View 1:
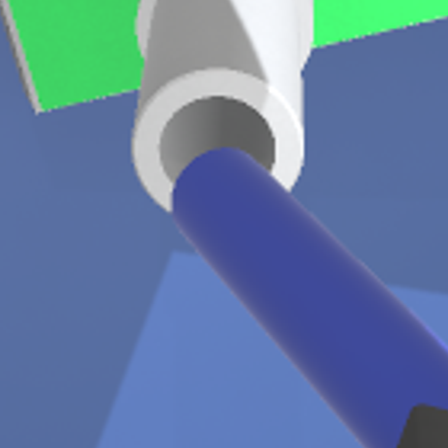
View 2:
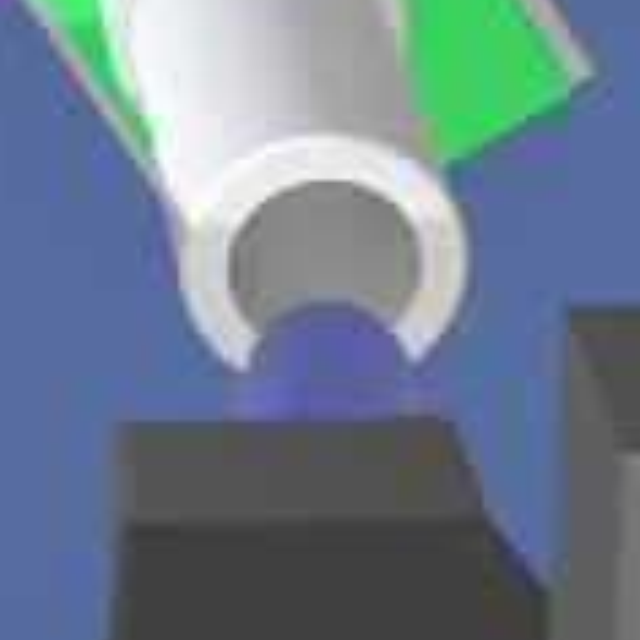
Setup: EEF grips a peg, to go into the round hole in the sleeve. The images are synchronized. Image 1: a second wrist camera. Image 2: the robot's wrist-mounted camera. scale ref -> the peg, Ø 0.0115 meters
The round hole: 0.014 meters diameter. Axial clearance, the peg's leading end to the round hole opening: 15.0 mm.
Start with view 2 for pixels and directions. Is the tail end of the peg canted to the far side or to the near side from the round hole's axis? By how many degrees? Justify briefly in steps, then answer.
Tip at (330, 388)
10 mm back along its center line: (324, 423)
If it were straight, that would be at (354, 477)
The difference has a component of 51.9 px to the near side
At about 13.79 px/mm, that's 51.9 / 13.79 = 3.8 mm
Its tail end leans asin(3.8 / 10) = 22° that way, so its tip points to the far side
Answer: near side, 22°

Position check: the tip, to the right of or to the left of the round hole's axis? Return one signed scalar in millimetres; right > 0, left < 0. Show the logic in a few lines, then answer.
Tip at (330, 388), round hole at (325, 268)
Gap along the axis ≈ 15.0 mm
Pushed straight in, it lands at (297, 268)
Its miss has a component of 26.3 px left
Scale that way ≈ 13.95 px/mm
Offset = 26.3 / 13.95 = 1.9 mm
Answer: -1.9
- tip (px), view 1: (219, 196)
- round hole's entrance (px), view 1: (217, 150)
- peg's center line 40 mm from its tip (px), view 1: (372, 360)
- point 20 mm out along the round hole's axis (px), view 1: (212, 234)
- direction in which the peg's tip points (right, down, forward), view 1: [-0.37, -0.15, 0.91]
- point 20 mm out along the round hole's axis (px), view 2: (371, 431)
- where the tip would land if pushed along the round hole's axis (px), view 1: (222, 135)
